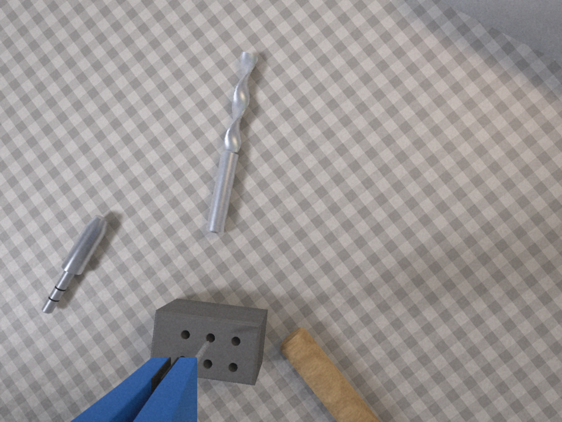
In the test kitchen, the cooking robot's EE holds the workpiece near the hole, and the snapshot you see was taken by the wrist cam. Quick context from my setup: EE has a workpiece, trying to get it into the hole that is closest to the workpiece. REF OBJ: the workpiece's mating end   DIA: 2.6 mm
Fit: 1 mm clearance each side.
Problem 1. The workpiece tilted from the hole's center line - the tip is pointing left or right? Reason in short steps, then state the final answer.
Tip at (208, 341)
20 mm back along its center line: (198, 356)
If it were straight, that would be at (196, 355)
The difference has a component of 2.3 px right
At about 2.27 px/mm, that's 2.3 / 2.27 = 1.0 mm
Its rear end leans asin(1.0 / 20) = 3° that way, so its tip points left
Answer: Left
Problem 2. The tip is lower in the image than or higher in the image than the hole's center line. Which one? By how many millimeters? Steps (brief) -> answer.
Tip at (208, 341), hole at (210, 338)
Gap along the axis ≈ 9.3 mm
Pushed straight in, it lands at (213, 335)
Its miss has a component of 2.7 px up in the image
Scale that way ≈ 1.98 px/mm
Offset = 2.7 / 1.98 = 1.4 mm
Answer: Higher, 1.4 mm
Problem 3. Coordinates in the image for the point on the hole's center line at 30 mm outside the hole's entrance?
(192, 359)
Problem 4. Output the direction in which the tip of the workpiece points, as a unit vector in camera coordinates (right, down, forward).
[0.02, 0.02, 1.00]
